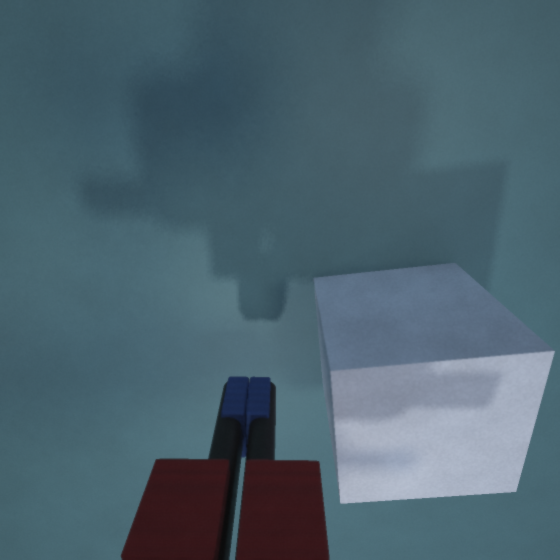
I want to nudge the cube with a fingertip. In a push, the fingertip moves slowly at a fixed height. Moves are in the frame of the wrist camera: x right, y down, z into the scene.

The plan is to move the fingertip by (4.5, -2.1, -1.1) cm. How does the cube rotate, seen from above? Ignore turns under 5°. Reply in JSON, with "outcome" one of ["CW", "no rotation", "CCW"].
{"outcome": "CW"}

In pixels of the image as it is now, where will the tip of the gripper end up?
(390, 340)

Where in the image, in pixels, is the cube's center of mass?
(402, 372)

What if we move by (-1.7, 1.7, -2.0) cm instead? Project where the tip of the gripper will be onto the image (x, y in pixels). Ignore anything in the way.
(183, 481)

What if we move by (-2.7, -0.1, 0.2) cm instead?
(171, 392)

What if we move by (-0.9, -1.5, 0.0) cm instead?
(224, 353)

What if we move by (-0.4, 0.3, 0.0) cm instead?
(239, 407)

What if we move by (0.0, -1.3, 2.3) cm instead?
(255, 346)

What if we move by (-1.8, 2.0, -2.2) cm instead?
(180, 496)
